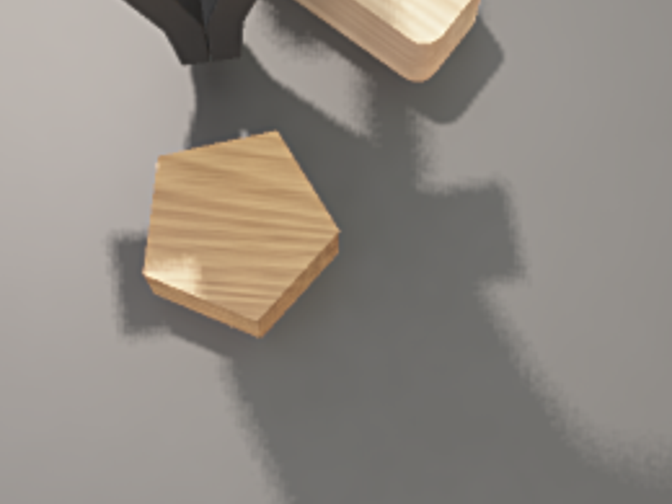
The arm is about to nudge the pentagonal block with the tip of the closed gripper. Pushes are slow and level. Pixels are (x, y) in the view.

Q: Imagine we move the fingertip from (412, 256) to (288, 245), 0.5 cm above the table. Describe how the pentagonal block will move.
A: It slides along with almost no turn.
